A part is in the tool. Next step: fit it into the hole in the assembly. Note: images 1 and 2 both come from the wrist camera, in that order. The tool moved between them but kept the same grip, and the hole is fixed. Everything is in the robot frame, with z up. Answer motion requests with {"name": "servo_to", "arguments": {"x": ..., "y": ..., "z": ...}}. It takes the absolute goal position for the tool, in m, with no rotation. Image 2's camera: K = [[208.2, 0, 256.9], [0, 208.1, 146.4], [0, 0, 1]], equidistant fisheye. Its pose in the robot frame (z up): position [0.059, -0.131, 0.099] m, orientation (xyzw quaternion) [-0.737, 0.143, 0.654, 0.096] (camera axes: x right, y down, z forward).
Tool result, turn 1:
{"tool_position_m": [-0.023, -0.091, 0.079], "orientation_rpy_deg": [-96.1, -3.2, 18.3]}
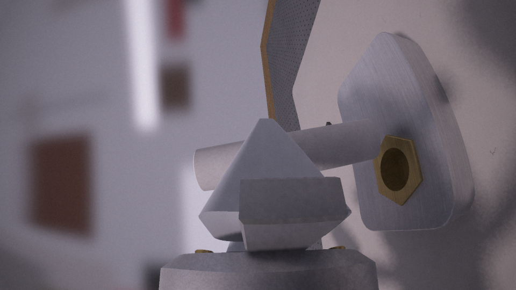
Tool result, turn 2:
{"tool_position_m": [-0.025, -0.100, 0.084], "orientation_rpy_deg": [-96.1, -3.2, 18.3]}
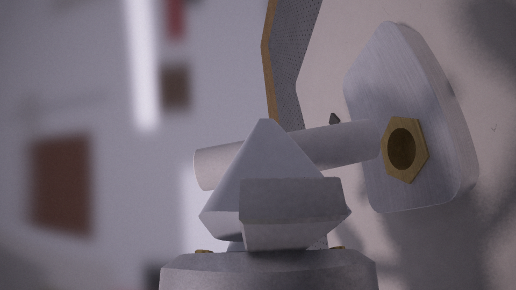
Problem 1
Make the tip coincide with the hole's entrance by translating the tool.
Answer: {"name": "servo_to", "arguments": {"x": -0.021, "y": -0.107, "z": 0.069}}
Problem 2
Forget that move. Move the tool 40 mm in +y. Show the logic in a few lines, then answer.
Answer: Now at [-0.025, -0.100, 0.084]
Move by [0.000, 0.040, 0.000]
x: -0.025 + 0.000 = -0.025
y: -0.100 + 0.040 = -0.060
z: 0.084 + 0.000 = 0.084
So: {"name": "servo_to", "arguments": {"x": -0.025, "y": -0.060, "z": 0.084}}
